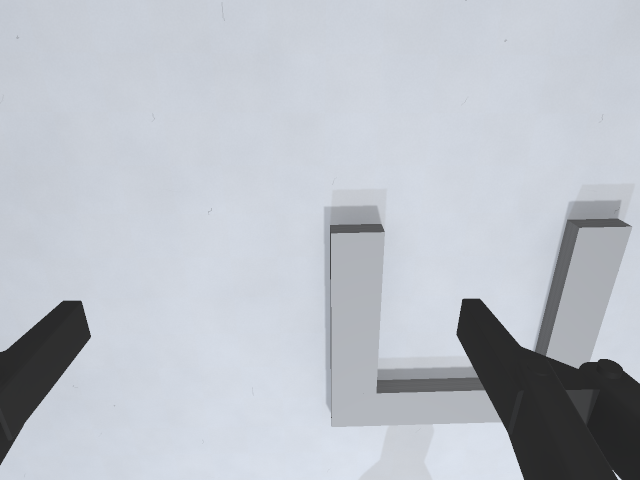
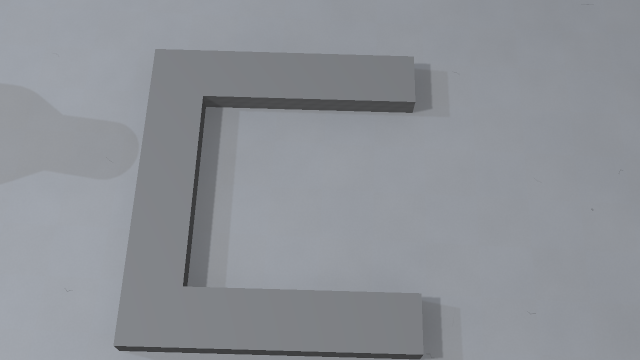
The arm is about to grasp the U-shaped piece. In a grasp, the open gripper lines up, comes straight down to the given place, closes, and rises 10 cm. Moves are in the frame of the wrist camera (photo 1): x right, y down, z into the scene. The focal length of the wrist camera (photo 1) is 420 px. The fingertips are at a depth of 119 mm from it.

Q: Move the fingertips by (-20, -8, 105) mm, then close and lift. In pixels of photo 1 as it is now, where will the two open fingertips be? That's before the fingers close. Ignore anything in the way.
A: (158, 267) and (356, 266)

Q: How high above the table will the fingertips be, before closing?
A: 8 mm

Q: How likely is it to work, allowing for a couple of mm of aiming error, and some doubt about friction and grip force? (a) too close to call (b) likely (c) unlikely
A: c
